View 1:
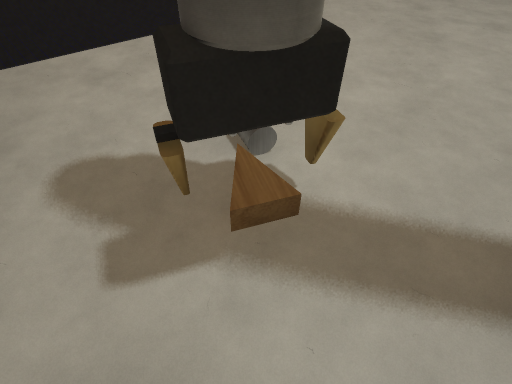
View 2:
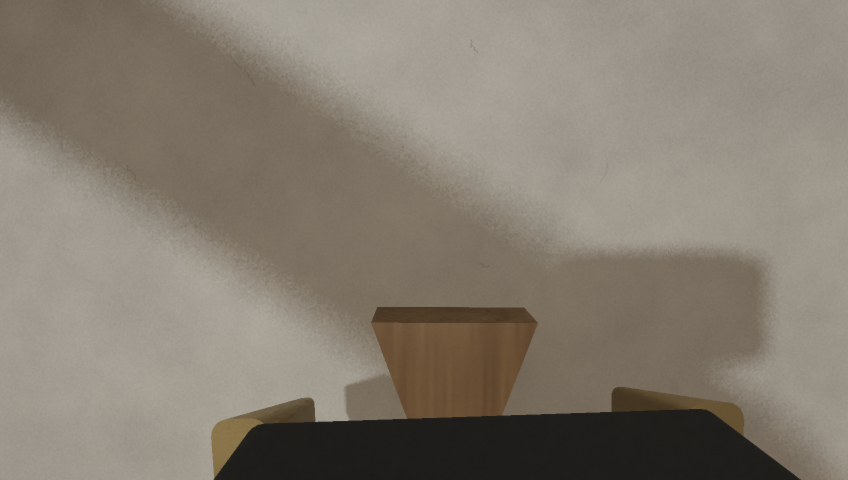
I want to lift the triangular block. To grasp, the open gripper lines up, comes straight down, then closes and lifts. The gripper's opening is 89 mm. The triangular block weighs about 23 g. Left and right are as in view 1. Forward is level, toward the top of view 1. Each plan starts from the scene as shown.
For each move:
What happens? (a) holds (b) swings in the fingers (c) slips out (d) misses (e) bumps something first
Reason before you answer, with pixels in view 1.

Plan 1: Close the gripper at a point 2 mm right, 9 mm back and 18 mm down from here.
Open fingertips: [193, 217] and [308, 186]
Their height above the table: 8 mm
Way in: clear.
The fingers overlap it by 14 mm from their tips.
Width at the pads: 43 mm
Once gripped, the pads press on it about 20° from head-on.
Weight: about 23 g
Center of mass: [255, 190], 7 mm horizontally from the middle of where it's gripped
The pads can hold that.
Answer: a

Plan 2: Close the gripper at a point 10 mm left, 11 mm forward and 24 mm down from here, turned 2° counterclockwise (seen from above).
Open fingertips: [182, 203] and [289, 174]
Their height above the table: 2 mm
Way in: clear.
The fingers overlap it by 19 mm from their tips.
Width at the pads: 27 mm
Once gripped, the pads press on it about 20° from head-on.
Weight: about 23 g
Center of mass: [255, 190], 16 mm horizontally from the middle of where it's gripped
The pads can hold that.
Answer: a

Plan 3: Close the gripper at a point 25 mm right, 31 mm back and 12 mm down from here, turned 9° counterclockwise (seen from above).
Open fingertips: [227, 246] and [339, 195]
Their height above the table: 14 mm
Way in: clear.
Between the pads: nothing. They close 3 mm to the side of it.
Answer: d
